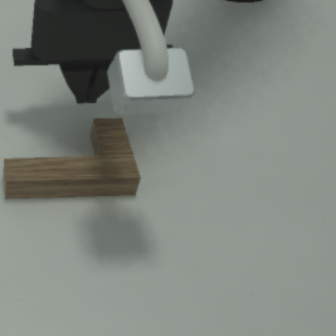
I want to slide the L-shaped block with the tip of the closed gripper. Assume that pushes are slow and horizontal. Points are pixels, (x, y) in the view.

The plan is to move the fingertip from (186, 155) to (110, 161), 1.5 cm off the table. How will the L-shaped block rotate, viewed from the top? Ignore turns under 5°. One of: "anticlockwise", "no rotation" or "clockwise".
no rotation
